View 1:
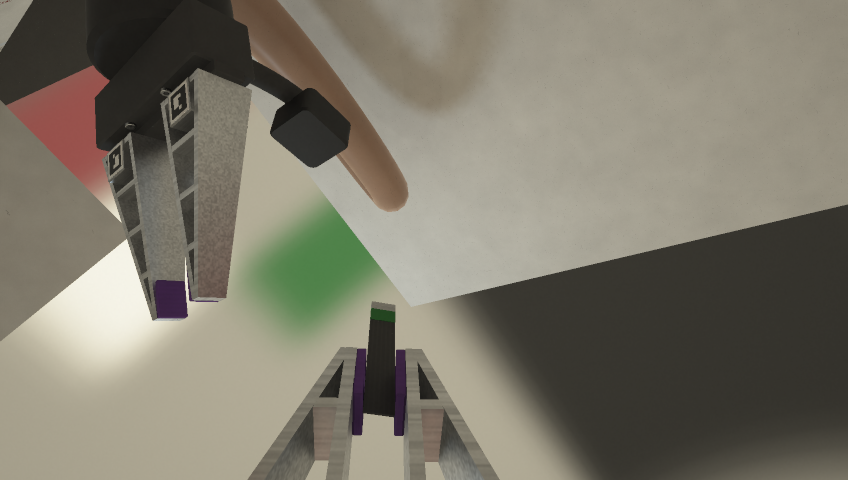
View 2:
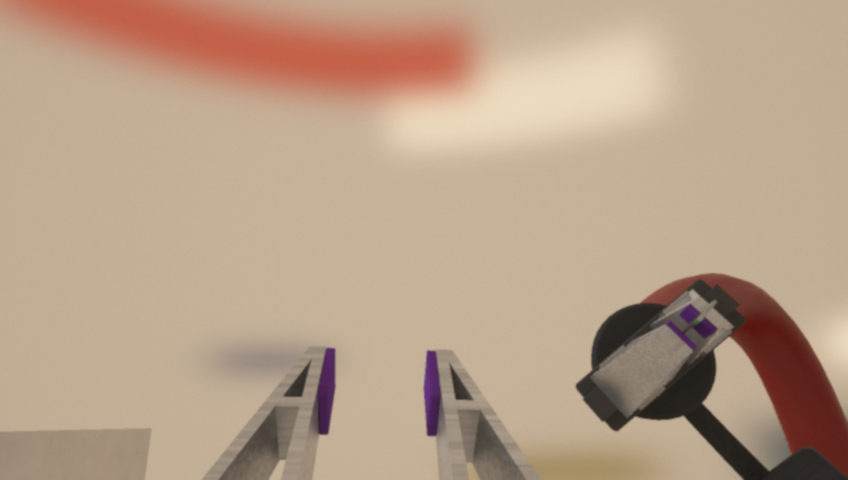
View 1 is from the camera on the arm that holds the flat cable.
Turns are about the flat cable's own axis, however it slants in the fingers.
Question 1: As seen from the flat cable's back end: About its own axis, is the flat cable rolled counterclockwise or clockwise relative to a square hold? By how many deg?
9° clockwise
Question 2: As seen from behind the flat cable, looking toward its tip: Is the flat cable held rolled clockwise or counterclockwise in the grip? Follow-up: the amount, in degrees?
9° clockwise
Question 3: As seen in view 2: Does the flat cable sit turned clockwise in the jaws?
No
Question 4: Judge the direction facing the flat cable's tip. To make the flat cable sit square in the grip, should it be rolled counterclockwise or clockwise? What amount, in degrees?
9° clockwise
